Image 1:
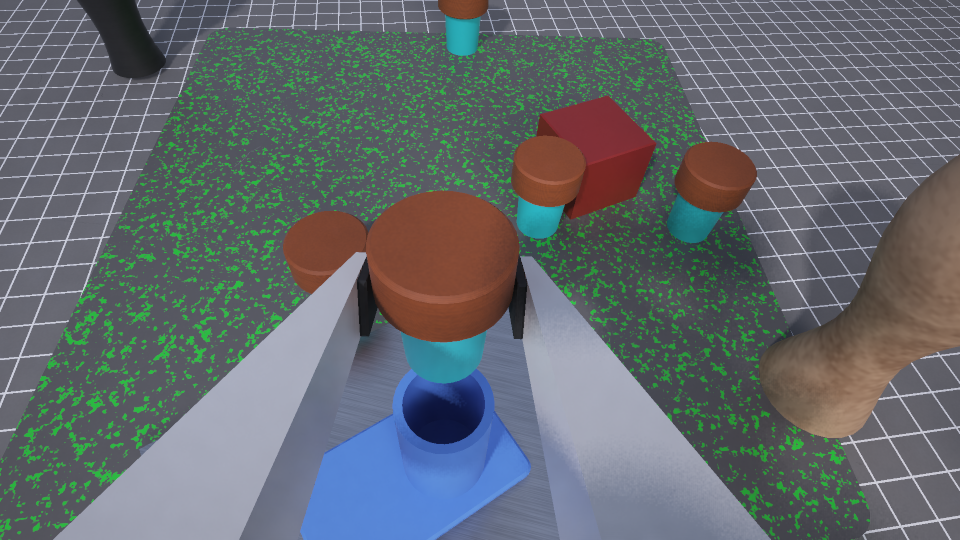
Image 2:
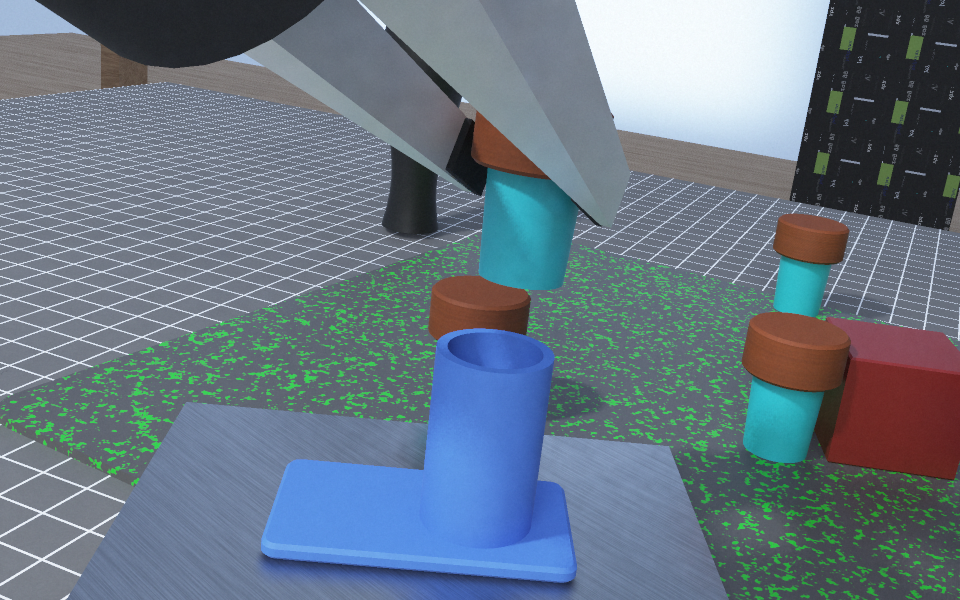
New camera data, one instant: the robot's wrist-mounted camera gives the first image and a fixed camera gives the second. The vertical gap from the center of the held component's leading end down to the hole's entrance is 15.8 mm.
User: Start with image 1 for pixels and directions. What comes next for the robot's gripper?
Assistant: Swing the held component's top 3° toward the viewer, pivoting on its leading end. Shift the held component 0.8 cm toward the viewer. Then guide it straight in.
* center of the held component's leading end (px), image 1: [444, 348]
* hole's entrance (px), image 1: [443, 403]
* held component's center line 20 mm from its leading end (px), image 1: [443, 300]
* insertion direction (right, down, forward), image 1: [-0.05, 0.60, 0.80]
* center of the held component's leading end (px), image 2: [520, 277]
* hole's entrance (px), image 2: [495, 350]
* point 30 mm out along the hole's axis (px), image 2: [510, 223]
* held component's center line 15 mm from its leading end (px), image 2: [530, 213]
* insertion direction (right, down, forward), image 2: [-0.11, 0.94, 0.32]
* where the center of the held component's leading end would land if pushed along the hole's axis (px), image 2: [512, 341]
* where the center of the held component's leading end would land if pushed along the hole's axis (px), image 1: [444, 376]
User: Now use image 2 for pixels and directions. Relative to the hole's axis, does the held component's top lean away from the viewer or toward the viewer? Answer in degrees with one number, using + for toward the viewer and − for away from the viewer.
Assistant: -3
